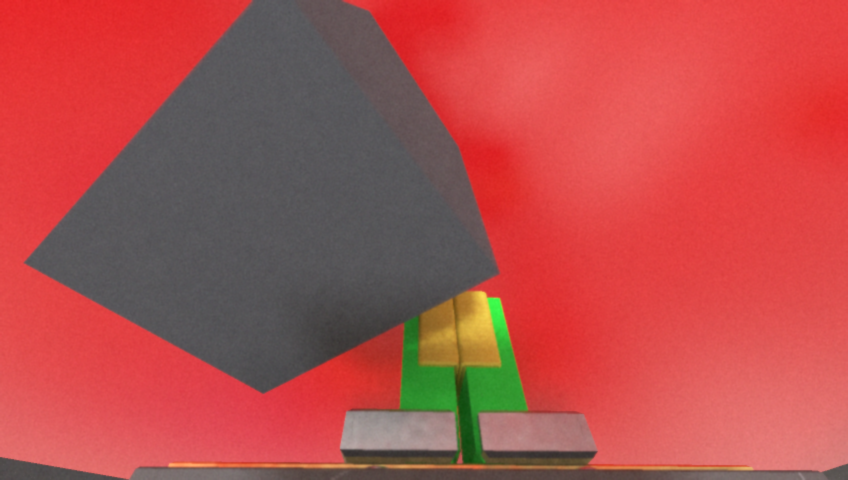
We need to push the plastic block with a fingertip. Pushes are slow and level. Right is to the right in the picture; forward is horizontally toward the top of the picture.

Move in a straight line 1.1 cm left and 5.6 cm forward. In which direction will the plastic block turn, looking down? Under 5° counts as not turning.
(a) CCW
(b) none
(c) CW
a

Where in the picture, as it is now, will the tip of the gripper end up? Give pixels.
[412, 143]

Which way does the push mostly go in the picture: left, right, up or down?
up

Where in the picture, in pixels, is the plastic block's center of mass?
[321, 183]

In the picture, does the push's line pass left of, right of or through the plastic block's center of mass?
Right of it

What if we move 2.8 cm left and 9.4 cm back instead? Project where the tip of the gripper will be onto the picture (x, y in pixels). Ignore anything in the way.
[384, 448]

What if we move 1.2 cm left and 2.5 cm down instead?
[414, 265]

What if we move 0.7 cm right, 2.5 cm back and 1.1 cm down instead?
[460, 337]

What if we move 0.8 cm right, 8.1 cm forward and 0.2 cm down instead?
[510, 2]

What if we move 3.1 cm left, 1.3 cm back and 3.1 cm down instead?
[369, 282]

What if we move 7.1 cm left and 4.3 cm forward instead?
[169, 194]
